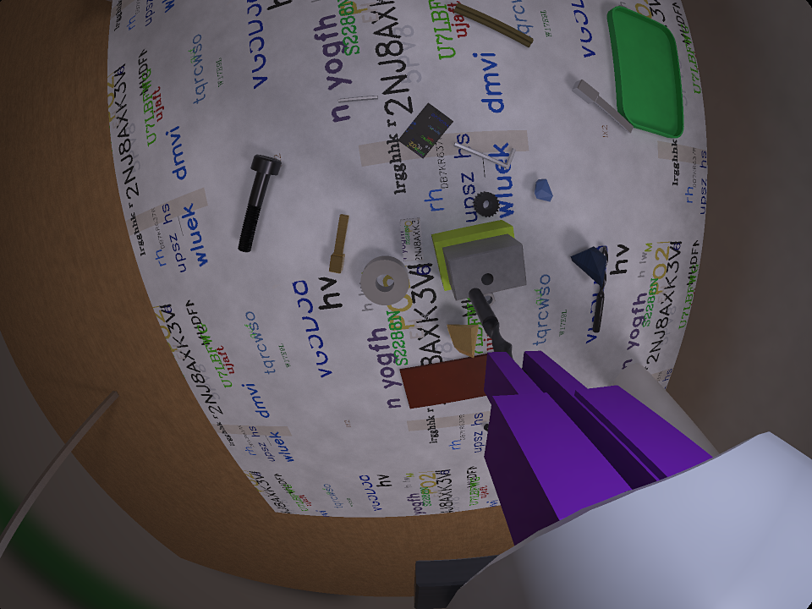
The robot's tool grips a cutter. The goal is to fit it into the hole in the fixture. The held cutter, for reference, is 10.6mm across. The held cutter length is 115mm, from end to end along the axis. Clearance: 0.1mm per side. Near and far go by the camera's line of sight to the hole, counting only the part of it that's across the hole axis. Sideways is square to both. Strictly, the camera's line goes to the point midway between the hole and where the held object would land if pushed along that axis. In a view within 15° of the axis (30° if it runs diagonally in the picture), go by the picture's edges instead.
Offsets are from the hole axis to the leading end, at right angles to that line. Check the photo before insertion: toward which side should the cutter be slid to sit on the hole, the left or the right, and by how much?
The right, 14.9 mm
